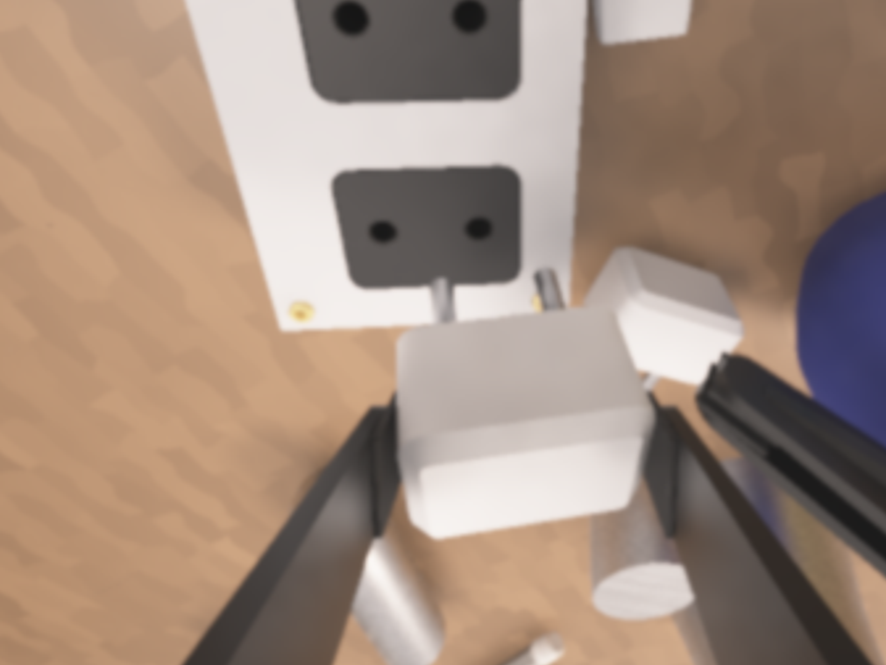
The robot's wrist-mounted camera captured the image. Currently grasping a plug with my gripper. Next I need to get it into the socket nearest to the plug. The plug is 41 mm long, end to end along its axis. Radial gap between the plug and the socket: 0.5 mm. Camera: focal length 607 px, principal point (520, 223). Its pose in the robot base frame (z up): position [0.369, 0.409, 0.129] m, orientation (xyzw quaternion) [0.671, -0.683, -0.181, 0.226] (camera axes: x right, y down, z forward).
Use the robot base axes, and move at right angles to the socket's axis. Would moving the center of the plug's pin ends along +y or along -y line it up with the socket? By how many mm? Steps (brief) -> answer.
Move right ≈ -12.1 mm, along [-0.07, -1.00, 0.00]
Move to the far side ≈ -1.7 mm, along [-1.00, 0.07, 0.00]
y: -12.1 × -1.0 + -1.7 × 0.07 = 12.0 mm
Final answer: 12.0 mm +y
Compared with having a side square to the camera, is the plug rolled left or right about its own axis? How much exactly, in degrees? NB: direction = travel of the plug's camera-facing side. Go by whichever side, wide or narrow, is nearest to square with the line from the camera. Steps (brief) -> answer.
Across its leading end, its midline runs from (430, 286) to (554, 273)
Square to the camera, that would run from (431, 291) to (554, 267)
So it's rolled about 7° right
Final answer: 7 deg right
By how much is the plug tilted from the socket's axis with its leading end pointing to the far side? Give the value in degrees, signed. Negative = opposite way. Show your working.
If it were straight, the plug would be seen about 39° from end-on
It's seen about 44° from end-on
Its rear end leans 44 - 39 = 5° to the far side, so its leading end points to the near side
Final answer: -5
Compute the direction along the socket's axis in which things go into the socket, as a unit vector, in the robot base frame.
[0.00, 0.00, -1.00]
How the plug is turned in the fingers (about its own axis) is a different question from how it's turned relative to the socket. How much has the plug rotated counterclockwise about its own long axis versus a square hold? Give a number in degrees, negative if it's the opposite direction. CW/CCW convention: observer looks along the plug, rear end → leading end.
-1
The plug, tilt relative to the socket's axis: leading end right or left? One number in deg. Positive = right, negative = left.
-6
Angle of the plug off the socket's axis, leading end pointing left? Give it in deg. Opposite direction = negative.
6
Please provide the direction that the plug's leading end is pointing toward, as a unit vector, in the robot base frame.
[0.09, 0.10, -0.99]
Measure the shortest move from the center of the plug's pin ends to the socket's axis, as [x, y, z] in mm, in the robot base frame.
[2.6, 11.9, 0.0]
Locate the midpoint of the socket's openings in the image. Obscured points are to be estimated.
(431, 231)
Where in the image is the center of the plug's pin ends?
(493, 279)
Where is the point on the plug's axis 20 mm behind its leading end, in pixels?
(509, 365)
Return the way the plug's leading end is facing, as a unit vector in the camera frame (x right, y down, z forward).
[-0.16, -0.62, 0.77]
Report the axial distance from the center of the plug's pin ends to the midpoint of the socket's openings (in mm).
12.8
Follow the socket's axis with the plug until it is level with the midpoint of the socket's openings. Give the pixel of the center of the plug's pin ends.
(491, 239)
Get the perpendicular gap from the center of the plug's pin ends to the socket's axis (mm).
12.2
